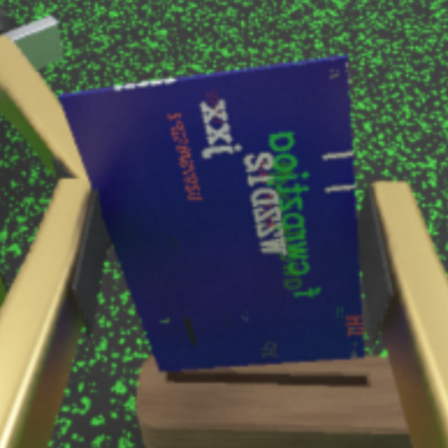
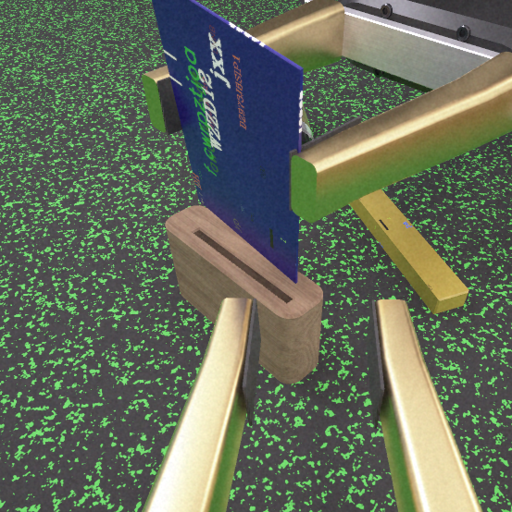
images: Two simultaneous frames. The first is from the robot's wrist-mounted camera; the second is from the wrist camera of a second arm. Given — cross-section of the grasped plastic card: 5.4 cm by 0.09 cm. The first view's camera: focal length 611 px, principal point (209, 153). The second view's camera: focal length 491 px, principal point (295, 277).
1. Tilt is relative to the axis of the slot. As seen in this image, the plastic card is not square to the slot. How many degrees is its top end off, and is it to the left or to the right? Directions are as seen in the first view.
10 degrees, to the left
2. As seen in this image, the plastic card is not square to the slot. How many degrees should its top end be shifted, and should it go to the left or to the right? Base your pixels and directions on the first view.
10 degrees, to the right
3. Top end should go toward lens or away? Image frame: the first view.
toward
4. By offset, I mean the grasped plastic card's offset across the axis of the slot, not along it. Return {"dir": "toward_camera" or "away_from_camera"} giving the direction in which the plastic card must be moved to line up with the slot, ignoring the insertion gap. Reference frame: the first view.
{"dir": "away_from_camera"}
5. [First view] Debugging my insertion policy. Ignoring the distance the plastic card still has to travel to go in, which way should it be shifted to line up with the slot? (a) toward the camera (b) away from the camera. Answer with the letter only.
b
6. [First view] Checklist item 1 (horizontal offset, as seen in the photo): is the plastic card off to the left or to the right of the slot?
Left
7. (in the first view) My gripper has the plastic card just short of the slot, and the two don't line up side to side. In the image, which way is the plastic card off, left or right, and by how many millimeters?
Left, 2.1 mm
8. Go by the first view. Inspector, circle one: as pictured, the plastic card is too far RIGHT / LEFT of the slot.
Left
